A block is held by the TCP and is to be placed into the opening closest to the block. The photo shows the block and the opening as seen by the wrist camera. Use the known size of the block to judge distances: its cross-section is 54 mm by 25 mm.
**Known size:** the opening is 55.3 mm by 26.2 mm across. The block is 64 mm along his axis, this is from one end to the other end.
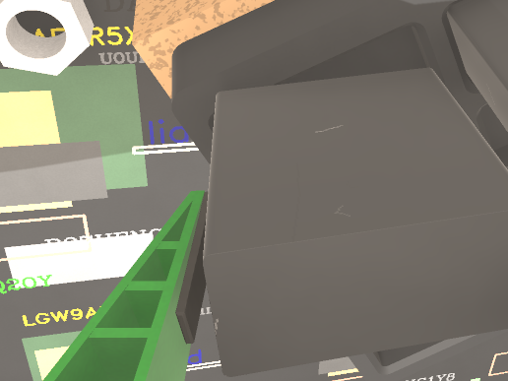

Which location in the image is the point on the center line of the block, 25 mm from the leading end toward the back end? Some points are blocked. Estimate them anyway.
(345, 174)
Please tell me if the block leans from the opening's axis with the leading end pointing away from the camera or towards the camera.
Away
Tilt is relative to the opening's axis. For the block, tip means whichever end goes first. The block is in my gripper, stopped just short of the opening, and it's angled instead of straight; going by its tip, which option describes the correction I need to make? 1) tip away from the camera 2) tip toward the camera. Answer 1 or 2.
2
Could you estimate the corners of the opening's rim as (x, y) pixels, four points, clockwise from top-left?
(213, 119), (415, 26), (444, 102), (259, 187)
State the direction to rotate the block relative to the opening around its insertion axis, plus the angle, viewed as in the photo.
counterclockwise, 19.9°
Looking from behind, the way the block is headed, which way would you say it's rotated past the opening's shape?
Clockwise.
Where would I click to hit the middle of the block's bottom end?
(330, 124)
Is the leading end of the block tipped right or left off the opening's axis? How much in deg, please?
0.9 deg right
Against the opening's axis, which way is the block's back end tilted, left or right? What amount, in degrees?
0.9 deg left
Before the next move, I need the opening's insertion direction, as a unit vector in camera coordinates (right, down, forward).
[-0.24, -0.53, 0.81]
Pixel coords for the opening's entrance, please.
(334, 110)
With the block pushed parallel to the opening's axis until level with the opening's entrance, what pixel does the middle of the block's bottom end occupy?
(326, 112)
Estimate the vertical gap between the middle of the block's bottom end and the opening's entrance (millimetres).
5.5
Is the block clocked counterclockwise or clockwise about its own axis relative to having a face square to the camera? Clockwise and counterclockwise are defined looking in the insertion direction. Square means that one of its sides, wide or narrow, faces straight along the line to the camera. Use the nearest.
Clockwise
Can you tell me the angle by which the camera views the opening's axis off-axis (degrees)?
36.8
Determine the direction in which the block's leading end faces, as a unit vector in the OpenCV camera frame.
[-0.17, -0.38, 0.91]
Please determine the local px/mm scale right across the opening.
3.9
